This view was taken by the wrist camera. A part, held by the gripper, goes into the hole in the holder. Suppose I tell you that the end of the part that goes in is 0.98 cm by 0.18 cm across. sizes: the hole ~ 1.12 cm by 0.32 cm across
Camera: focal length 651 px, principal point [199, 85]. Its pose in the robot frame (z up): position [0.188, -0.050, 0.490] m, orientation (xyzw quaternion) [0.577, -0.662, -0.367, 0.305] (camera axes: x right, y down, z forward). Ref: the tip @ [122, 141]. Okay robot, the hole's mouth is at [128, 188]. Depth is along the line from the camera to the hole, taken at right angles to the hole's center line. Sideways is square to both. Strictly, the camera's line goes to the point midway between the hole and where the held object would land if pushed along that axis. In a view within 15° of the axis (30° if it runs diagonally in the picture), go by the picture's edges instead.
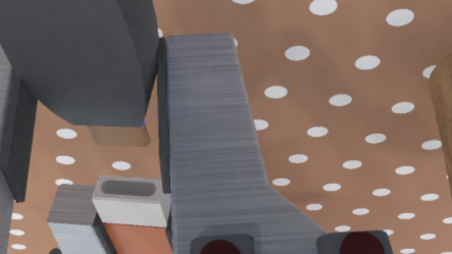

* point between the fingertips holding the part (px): [96, 61]
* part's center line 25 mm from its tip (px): [80, 30]
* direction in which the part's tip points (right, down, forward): [0.14, 0.67, 0.73]
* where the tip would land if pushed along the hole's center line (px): [147, 208]
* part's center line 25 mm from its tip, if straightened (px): [79, 29]

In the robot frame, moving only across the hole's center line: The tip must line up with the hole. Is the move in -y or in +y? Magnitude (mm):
+y, 4.2 mm

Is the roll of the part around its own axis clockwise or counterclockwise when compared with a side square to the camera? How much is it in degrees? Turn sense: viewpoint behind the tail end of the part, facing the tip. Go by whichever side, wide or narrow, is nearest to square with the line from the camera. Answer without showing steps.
clockwise, 29.2°

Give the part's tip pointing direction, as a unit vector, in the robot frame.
[-0.99, 0.01, 0.16]

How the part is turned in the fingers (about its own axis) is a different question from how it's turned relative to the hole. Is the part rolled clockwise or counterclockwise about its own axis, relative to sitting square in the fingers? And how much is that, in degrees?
clockwise, 12.3°

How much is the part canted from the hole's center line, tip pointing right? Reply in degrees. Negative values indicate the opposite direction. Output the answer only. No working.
-0.2

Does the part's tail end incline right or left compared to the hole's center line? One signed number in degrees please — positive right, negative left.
0.2

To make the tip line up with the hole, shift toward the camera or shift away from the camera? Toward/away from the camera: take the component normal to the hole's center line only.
away

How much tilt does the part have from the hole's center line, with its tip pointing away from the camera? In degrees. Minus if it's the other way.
0.2

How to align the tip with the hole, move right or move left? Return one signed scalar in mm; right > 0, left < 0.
-2.0

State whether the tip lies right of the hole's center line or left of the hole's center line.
right
